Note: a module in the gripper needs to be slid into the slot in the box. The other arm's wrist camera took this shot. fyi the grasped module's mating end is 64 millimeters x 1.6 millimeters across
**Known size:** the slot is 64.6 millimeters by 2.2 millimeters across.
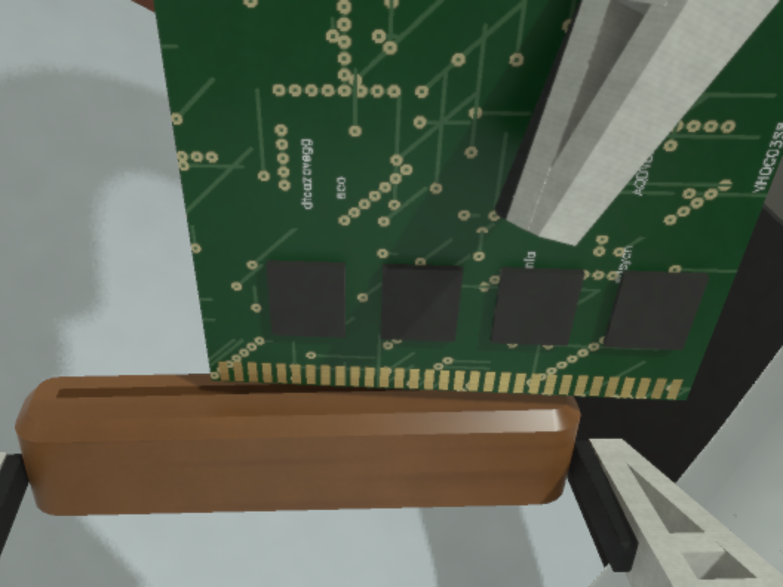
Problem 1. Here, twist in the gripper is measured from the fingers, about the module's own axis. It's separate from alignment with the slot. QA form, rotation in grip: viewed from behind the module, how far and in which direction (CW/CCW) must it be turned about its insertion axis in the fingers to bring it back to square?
32° CCW

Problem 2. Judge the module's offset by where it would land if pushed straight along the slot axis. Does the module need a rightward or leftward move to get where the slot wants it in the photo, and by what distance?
Leftward, 22.0 mm

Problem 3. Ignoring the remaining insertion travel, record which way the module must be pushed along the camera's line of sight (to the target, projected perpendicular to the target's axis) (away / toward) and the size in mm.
Away, 2.1 mm

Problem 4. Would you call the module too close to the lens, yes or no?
Yes

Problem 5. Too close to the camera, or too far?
Too close.

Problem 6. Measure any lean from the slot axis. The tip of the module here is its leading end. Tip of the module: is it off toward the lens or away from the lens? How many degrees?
Away from the lens, 8°

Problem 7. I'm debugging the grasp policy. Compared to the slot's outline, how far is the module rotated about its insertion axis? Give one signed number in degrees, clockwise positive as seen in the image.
7°

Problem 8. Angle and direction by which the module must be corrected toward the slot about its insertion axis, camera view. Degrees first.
7° counterclockwise

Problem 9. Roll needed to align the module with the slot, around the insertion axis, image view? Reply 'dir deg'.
ccw 7
